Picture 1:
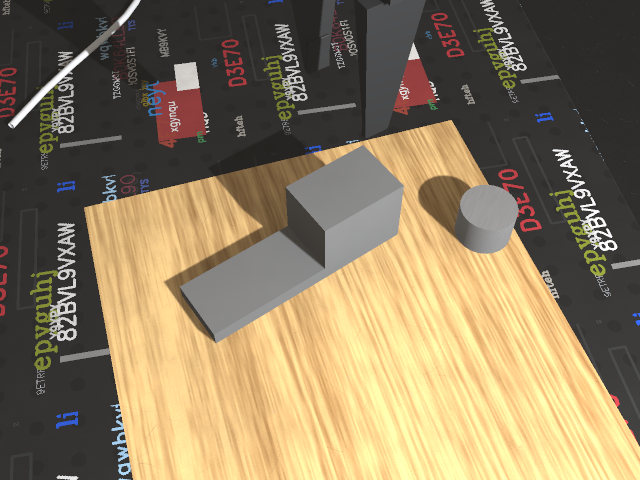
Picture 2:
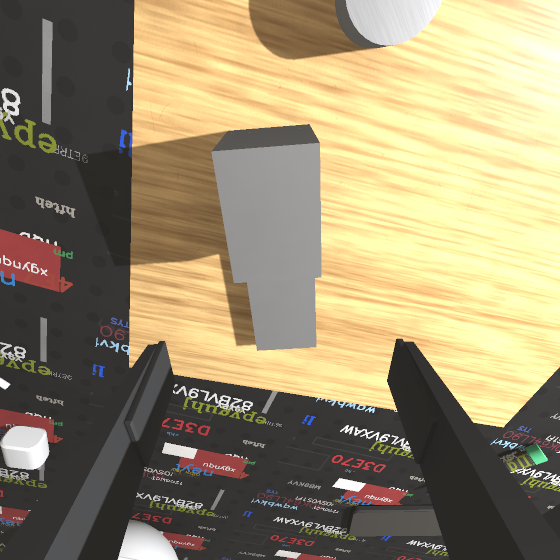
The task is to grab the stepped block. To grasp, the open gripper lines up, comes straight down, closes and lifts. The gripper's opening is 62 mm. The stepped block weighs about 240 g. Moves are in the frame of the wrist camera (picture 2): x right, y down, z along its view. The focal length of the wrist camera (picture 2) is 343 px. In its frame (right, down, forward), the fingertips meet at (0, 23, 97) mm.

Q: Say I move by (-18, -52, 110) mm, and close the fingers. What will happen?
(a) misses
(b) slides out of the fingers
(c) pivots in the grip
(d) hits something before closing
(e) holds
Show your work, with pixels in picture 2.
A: Open fingertips: (199, 232) and (302, 230)
Their height above the table: 31 mm
Way in: a finger hits the stepped block at (306, 239).
Answer: d
